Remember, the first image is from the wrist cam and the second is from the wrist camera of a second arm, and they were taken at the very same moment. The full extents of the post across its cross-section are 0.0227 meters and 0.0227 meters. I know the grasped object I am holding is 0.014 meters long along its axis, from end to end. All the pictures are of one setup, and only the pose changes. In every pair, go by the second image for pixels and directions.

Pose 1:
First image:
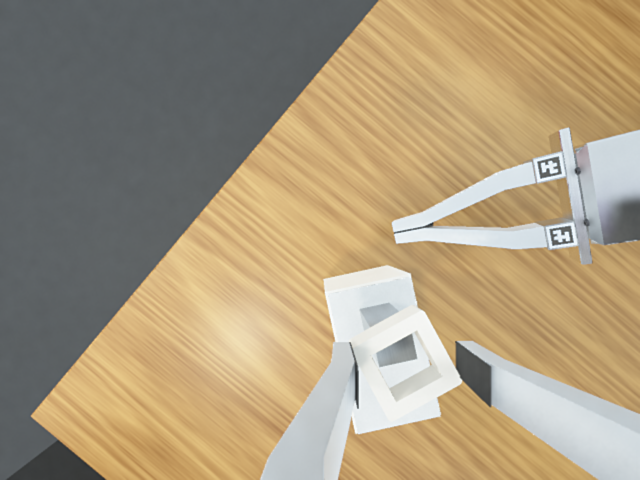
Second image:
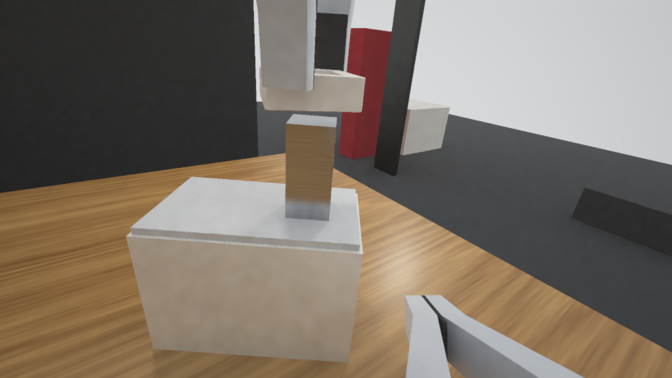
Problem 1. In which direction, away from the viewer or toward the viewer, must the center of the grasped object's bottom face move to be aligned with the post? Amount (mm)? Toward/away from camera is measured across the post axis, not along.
Toward, 0.5 mm
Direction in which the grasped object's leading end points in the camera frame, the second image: [-0.07, 0.91, 0.41]

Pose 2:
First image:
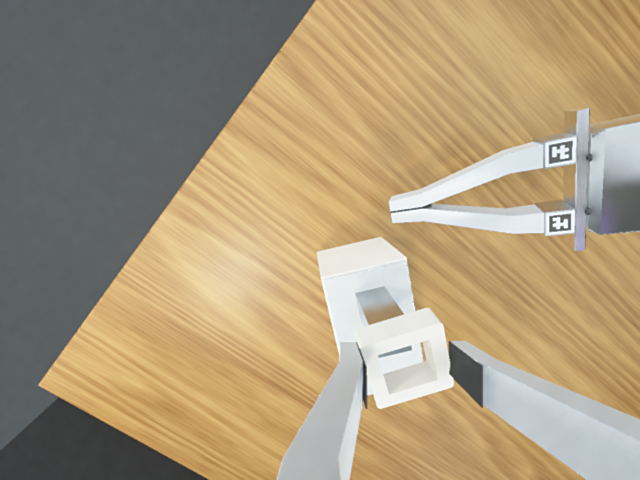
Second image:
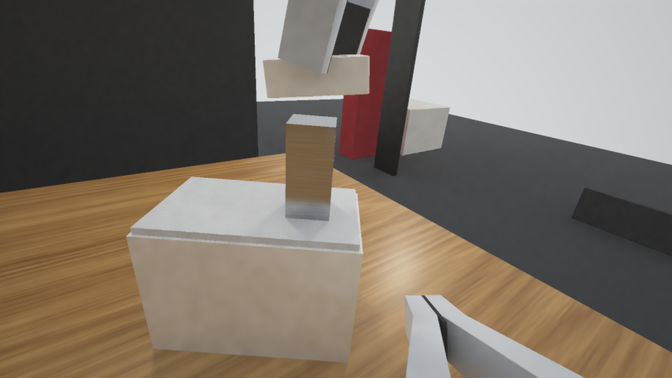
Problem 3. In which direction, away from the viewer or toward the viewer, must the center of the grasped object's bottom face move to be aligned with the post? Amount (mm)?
Away, 0.9 mm
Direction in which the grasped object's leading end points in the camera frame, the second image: [0.03, 0.91, 0.41]
